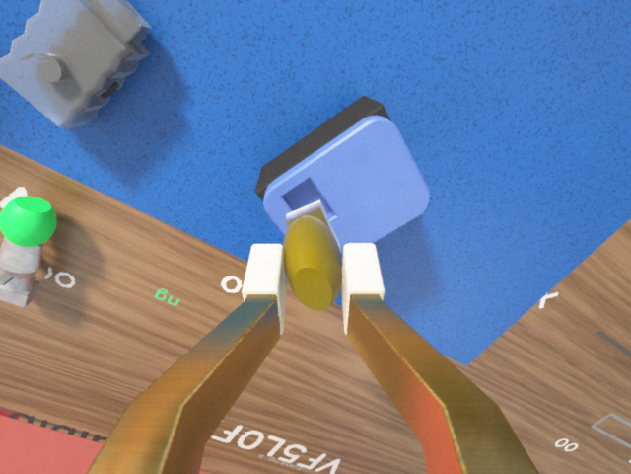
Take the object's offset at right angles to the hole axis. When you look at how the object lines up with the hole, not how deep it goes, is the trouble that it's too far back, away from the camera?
Yes
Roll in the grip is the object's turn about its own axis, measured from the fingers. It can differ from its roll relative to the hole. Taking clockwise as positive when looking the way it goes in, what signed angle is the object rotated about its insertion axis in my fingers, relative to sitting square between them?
-23°
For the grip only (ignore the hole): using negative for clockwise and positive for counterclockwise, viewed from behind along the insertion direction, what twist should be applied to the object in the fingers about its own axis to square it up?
-23°
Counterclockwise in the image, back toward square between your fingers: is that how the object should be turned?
No
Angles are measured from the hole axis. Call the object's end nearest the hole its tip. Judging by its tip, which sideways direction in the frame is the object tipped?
Right
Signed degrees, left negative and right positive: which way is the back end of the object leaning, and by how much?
-3°
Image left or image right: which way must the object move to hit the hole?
Image left
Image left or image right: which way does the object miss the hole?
Image right
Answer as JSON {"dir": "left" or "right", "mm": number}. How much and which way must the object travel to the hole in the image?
{"dir": "left", "mm": 1}
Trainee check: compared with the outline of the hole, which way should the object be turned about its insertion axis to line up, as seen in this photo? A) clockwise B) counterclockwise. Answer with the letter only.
B
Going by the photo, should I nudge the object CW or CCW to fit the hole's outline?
Nudge it 10° CCW.
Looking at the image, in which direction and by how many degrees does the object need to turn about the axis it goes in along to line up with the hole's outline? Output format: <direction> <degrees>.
counterclockwise 10
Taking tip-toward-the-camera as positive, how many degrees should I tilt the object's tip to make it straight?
4 degrees
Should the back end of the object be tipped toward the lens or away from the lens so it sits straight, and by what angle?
Away from the lens, 4°
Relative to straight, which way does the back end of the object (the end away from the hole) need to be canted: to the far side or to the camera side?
Far side
